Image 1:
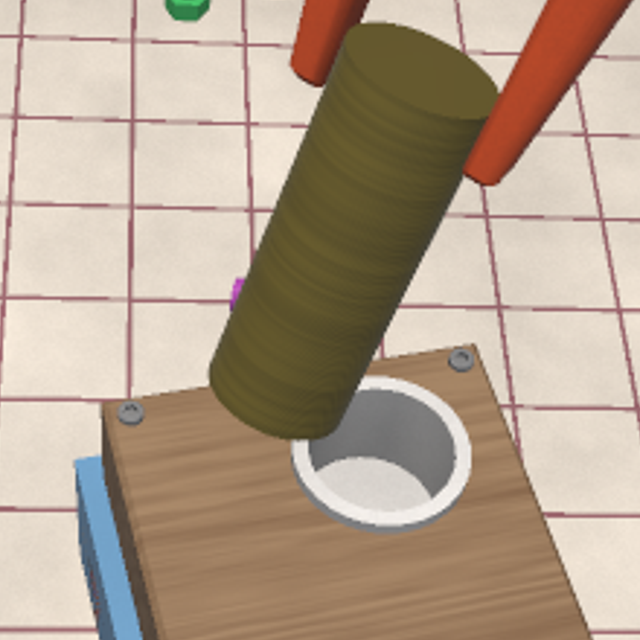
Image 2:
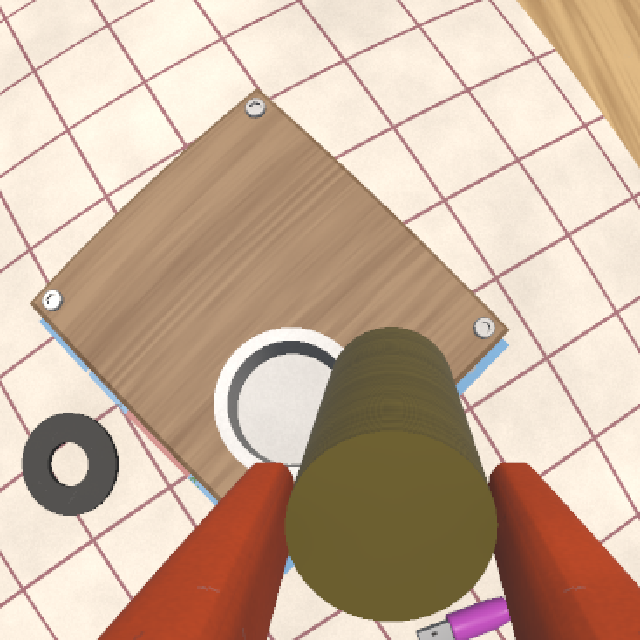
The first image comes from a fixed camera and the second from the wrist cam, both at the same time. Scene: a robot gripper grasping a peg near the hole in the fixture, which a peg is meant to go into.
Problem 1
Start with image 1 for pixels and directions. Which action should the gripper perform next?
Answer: Swing the peg's top 13° left and 16° closer to the camera, pivoting on its tip. Move the peg 24 mm right and 6 mm closer to the camera. Then slide it straight in.
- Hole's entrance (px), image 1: (382, 448)
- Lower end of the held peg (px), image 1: (276, 391)
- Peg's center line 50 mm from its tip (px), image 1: (365, 195)
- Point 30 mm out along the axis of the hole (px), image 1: (402, 360)
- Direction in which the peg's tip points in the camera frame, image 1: [-0.34, 0.67, 0.66]
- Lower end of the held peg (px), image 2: (391, 388)
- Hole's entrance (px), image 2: (290, 403)
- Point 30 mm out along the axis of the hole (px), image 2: (286, 394)
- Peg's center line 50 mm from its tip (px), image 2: (391, 462)
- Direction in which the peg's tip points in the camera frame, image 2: [0.00, -0.36, 0.93]
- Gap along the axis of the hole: 6 mm
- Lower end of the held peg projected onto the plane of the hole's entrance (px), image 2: (388, 390)
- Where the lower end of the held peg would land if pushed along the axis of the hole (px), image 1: (274, 407)
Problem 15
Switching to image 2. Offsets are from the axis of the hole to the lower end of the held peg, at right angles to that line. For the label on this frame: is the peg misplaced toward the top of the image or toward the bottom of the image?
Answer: Top
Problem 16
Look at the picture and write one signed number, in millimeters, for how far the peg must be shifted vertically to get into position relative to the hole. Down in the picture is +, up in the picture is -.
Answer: +3 mm
